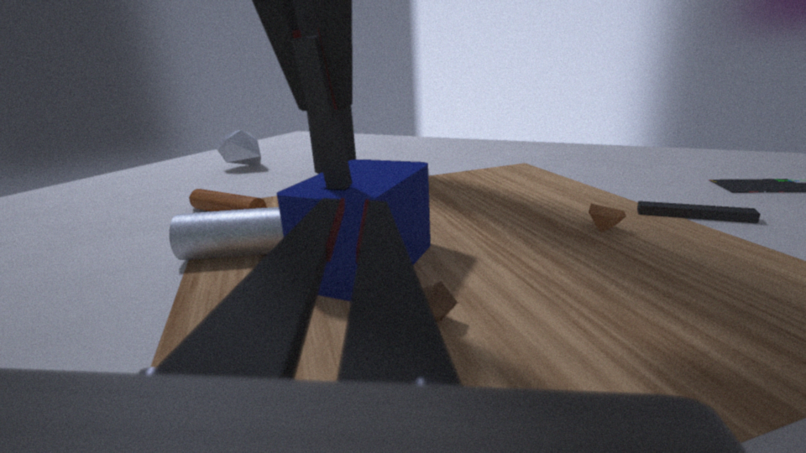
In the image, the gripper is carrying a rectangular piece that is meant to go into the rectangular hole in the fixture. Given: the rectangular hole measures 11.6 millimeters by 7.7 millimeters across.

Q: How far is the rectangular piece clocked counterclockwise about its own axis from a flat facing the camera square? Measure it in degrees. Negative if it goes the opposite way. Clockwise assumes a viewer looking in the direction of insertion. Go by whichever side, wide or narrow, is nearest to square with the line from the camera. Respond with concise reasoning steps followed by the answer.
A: Across its tip, its midline runs from (330, 186) to (348, 187)
Square to the camera, that would run from (329, 188) to (349, 184)
So it's rolled about 31° clockwise
Final answer: -31
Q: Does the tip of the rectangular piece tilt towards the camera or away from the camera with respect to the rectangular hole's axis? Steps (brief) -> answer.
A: If it were straight, the rectangular piece would be seen about 75° from end-on
It's seen about 68° from end-on
Its upper end leans 75 - 68 = 7° towards the camera, so its tip points away from the camera
Final answer: away
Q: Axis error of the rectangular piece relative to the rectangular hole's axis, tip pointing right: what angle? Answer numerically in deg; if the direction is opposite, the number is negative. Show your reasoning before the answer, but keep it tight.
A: Tip at (339, 186)
50 mm back along its center line: (314, 72)
If it were straight, that would be at (327, 70)
The difference has a component of 12.8 px left
At about 2.49 px/mm, that's 12.8 / 2.49 = 5.1 mm
Its upper end leans asin(5.1 / 50) = 6° that way, so its tip points right
Final answer: 6
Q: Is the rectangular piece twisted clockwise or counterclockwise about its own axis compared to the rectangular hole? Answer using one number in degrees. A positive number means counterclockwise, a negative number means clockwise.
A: 4
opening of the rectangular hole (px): (337, 187)
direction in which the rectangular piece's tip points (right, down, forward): [0.13, 0.87, 0.48]
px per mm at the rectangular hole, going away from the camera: 0.6
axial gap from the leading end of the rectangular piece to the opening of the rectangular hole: 0.7 mm
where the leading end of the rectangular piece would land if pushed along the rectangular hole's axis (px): (340, 188)
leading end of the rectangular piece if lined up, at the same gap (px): (337, 185)
